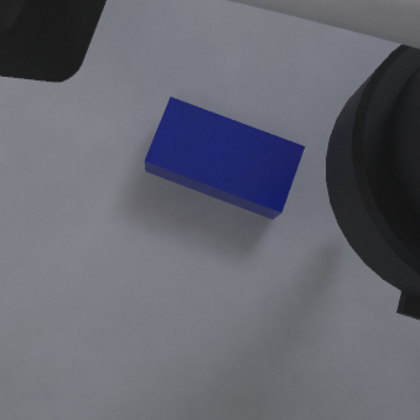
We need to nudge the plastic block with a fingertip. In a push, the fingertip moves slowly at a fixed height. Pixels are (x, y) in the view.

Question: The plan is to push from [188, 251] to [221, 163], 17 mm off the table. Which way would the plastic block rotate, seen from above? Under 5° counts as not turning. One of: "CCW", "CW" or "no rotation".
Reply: no rotation
